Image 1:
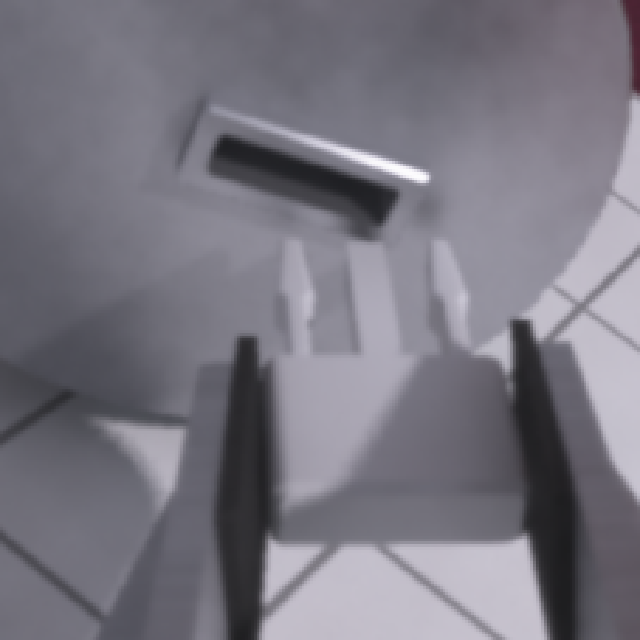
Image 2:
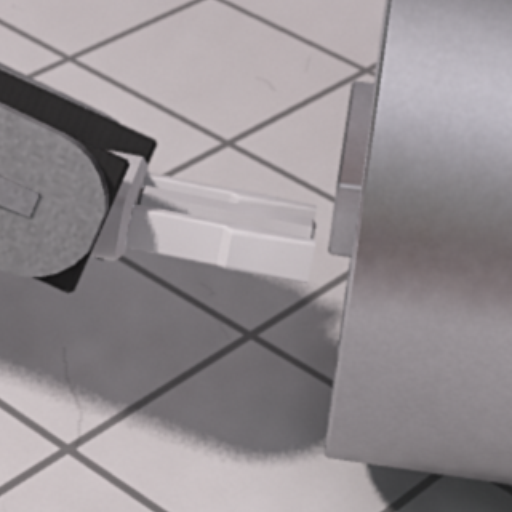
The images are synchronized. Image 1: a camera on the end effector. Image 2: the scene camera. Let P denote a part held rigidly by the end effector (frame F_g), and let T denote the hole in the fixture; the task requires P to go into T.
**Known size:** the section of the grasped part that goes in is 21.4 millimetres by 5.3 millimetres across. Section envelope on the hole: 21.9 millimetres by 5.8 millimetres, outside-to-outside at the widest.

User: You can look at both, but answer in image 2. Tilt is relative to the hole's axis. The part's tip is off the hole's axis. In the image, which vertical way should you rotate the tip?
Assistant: Up

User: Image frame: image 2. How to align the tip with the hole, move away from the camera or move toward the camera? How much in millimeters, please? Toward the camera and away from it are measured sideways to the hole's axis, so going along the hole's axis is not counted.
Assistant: Away, 4.8 mm

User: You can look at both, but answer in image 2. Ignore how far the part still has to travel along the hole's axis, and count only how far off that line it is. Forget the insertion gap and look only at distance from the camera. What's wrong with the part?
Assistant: Too close to the camera.

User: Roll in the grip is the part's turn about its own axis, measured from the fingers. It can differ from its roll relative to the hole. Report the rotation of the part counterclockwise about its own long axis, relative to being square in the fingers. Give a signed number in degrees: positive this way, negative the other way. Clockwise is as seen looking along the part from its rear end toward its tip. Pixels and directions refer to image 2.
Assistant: -7

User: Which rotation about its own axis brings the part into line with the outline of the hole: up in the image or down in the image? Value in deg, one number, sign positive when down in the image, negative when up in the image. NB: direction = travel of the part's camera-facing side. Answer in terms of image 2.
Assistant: 19

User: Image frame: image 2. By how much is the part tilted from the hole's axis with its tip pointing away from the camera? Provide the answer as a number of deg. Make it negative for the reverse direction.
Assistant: 3

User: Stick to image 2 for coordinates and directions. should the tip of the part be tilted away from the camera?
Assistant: no

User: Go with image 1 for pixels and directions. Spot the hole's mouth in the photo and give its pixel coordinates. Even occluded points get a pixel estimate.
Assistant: (303, 181)

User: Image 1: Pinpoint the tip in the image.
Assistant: (362, 258)

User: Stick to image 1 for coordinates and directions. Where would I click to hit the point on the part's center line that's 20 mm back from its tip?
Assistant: (378, 364)

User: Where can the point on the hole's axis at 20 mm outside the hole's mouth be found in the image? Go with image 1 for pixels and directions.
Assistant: (306, 294)

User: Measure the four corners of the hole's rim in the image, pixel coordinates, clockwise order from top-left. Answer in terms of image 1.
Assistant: (220, 131), (402, 190), (382, 229), (202, 172)

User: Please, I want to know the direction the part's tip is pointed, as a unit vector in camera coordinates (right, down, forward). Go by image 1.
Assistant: [-0.09, -0.64, 0.76]

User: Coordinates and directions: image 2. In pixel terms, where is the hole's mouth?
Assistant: (340, 164)

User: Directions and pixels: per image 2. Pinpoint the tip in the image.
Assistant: (312, 243)

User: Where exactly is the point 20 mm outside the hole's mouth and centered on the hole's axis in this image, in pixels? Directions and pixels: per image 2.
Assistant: (188, 144)

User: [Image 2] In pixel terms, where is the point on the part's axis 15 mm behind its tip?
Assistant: (197, 220)

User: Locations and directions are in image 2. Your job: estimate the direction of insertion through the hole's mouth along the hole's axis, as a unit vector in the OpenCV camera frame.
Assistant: [0.99, 0.14, -0.08]

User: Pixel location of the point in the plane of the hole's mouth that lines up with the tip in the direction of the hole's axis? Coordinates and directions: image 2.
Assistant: (328, 245)

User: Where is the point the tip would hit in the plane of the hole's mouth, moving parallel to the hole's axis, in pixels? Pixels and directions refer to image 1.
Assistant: (362, 247)
